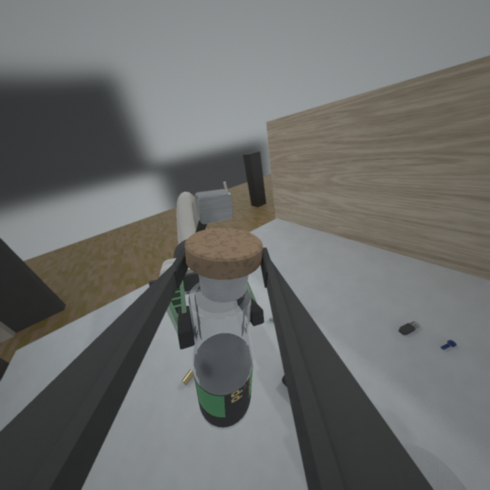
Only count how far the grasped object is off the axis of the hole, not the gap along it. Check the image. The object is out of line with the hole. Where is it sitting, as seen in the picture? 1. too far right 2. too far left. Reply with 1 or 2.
1
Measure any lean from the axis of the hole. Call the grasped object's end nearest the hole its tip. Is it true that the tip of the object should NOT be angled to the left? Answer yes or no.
yes
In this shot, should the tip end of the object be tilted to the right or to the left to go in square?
It should be tilted to the right.
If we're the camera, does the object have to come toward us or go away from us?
toward us
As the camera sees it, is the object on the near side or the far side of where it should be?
the far side
